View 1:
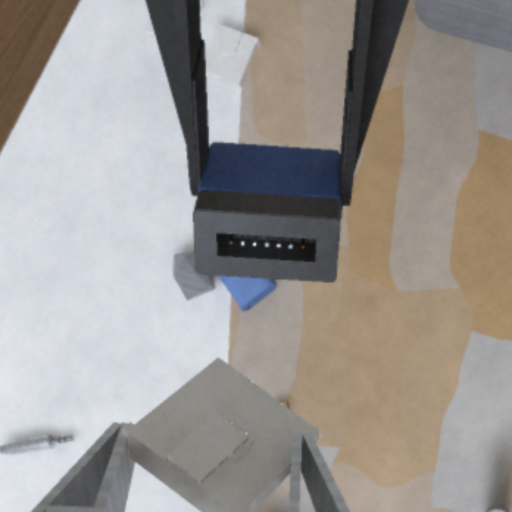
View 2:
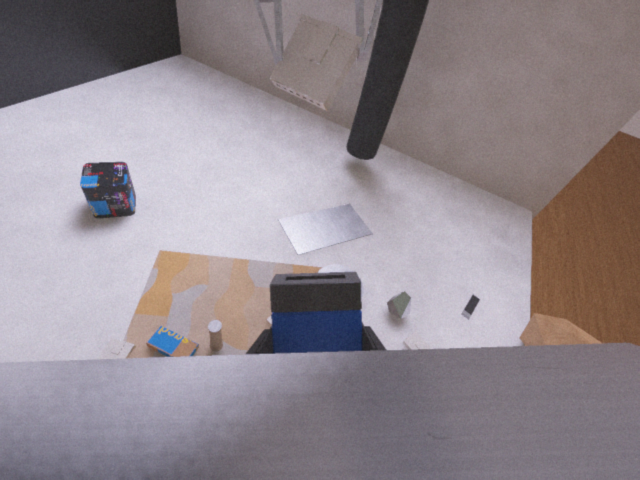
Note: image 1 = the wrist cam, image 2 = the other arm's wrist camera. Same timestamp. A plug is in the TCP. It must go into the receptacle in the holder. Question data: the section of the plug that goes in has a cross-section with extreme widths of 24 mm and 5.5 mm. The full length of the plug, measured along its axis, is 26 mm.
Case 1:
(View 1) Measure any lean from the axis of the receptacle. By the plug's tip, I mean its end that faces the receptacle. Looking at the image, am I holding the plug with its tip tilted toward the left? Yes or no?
No
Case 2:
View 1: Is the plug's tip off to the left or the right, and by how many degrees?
The right, 31°
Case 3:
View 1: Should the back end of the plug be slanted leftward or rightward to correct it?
It should be slanted rightward.
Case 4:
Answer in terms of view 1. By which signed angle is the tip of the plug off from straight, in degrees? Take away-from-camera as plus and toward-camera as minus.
-5°
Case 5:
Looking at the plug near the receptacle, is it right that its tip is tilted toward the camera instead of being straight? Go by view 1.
Yes
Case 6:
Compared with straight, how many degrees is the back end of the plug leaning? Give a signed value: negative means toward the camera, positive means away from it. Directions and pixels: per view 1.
+5°
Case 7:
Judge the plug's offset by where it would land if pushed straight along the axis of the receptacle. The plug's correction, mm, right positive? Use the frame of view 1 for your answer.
-3.4 mm
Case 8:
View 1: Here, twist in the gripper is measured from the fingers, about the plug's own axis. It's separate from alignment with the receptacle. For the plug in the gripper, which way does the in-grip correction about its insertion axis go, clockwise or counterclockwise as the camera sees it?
counterclockwise
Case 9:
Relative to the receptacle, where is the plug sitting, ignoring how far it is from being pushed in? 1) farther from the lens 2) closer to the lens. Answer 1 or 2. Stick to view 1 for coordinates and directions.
2
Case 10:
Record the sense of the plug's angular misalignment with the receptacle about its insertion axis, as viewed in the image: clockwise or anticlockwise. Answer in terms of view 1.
clockwise
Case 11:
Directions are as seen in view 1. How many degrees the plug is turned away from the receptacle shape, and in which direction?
16° clockwise
